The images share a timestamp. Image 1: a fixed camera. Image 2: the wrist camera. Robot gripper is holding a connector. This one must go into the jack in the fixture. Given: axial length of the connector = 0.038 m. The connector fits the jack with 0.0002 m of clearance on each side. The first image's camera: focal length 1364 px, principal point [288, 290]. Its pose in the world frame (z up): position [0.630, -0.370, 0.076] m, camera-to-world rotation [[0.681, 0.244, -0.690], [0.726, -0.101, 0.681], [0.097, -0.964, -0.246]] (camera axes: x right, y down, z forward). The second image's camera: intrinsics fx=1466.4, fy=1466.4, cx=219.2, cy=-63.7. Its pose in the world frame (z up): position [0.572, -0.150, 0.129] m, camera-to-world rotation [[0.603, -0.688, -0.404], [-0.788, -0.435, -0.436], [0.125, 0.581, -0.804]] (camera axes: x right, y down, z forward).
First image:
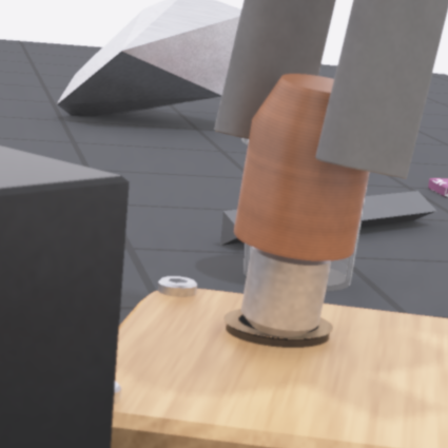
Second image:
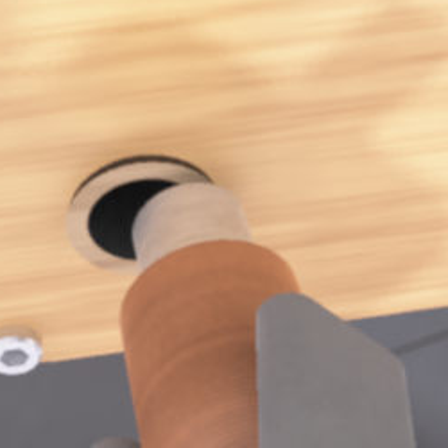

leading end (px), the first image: [278, 326]
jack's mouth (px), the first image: [278, 322]
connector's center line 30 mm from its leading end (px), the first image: [312, 136]
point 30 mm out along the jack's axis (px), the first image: [297, 132]
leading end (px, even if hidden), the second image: [186, 216]
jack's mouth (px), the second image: [145, 220]
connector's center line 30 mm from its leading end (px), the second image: [243, 436]
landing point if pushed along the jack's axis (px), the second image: [185, 212]
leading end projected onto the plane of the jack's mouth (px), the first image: [277, 330]
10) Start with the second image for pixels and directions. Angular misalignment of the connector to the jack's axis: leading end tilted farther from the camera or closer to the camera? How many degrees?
farther, 5°
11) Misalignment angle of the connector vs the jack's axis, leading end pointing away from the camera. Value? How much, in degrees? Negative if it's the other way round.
5
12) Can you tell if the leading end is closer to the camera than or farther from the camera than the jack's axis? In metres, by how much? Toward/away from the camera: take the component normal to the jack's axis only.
closer, 0.0004 m
